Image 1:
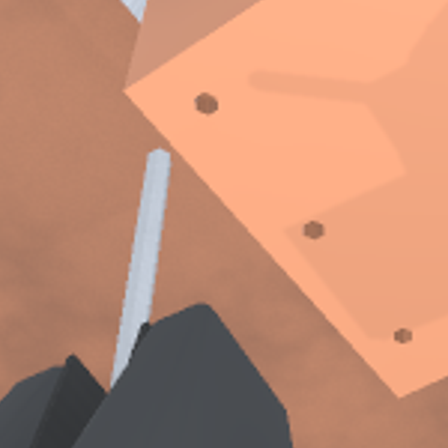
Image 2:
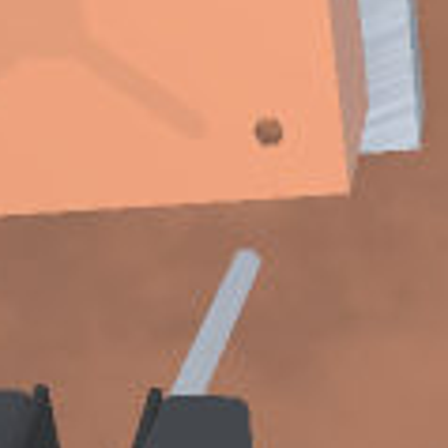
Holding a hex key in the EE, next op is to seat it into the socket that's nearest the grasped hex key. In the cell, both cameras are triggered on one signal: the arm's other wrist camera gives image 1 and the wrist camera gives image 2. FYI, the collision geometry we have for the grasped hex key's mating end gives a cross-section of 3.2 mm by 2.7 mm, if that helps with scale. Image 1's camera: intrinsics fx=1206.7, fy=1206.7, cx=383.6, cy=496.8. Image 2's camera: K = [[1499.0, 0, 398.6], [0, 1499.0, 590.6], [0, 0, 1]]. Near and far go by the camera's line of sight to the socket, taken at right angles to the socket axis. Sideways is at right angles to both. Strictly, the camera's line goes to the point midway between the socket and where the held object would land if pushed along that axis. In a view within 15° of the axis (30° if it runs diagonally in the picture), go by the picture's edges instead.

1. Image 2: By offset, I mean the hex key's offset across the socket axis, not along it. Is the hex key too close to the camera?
No.
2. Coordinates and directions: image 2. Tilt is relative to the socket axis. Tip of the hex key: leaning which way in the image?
Right
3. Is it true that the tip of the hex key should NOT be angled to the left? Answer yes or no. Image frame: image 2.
no
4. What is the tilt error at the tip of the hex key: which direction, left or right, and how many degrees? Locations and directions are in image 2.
Right, 2.4°
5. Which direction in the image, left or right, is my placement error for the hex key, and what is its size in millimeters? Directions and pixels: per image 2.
Right, 2.6 mm
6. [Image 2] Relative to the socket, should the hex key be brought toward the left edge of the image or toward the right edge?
It should be brought toward the left edge.
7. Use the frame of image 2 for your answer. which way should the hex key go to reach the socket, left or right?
left
